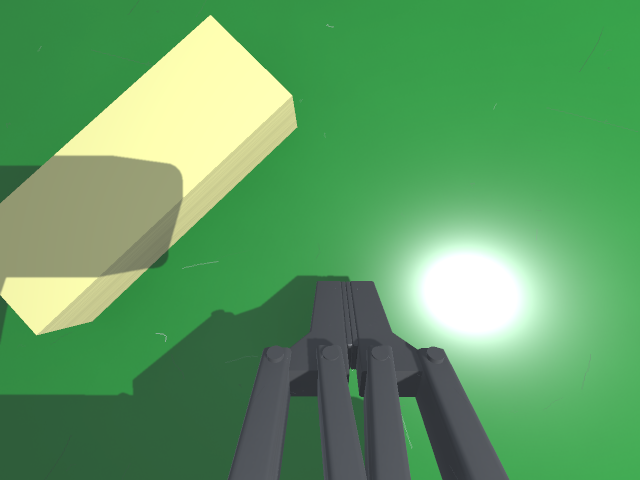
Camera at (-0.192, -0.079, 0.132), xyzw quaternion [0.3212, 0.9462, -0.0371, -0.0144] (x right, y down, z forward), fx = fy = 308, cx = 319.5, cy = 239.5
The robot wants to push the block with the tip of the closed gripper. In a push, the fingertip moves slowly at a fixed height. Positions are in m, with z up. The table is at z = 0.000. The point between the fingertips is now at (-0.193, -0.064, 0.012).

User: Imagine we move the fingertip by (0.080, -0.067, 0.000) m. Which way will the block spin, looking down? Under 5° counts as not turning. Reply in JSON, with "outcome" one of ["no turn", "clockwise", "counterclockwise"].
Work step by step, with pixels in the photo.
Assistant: The push goes from (344, 292) to (73, 282).
In the photo, it goes mostly left.
The center of mass is at (147, 178).
The push's line passes below the center of mass.
Pushing left, below the center of mass, turns it clockwise.
Answer: {"outcome": "clockwise"}
